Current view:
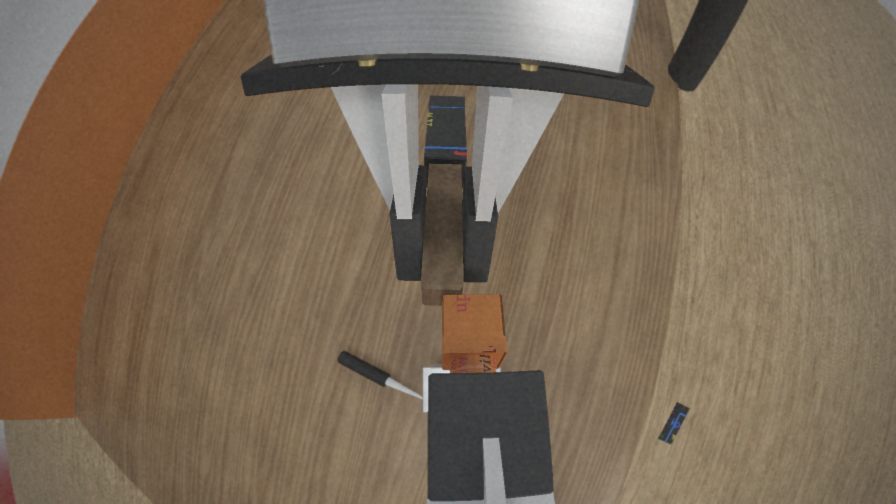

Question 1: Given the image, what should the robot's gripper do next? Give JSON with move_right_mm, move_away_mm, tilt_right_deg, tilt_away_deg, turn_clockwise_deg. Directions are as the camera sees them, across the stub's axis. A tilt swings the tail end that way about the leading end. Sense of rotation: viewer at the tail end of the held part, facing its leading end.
{"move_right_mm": -8.6, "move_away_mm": -4.8, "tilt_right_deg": -1, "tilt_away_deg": -2, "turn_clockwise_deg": 0}
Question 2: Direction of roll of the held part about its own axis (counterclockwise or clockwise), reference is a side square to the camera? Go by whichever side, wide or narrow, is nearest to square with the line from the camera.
clockwise
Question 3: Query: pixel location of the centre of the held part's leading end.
(470, 307)
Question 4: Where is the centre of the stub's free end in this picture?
(441, 298)
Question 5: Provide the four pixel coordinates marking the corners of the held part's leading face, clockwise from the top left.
(442, 293), (502, 293), (494, 318), (441, 318)
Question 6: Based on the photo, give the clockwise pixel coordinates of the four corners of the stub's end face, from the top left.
(424, 289), (459, 289), (458, 306), (425, 305)
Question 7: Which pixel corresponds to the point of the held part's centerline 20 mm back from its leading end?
(473, 369)
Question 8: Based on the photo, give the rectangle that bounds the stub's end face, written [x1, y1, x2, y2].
[424, 289, 459, 306]
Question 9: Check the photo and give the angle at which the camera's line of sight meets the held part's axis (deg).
65°
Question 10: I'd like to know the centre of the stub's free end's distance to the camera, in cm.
10.6 cm
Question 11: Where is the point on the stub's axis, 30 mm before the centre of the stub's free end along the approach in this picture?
(439, 397)
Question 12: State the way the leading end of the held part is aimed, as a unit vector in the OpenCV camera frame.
[-0.01, -0.82, 0.57]
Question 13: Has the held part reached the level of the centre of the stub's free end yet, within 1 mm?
yes
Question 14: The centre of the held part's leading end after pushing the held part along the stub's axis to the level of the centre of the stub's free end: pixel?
(470, 305)
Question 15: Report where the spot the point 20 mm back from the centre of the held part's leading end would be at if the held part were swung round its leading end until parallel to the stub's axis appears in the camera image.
(471, 369)
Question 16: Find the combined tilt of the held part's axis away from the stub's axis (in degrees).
2°
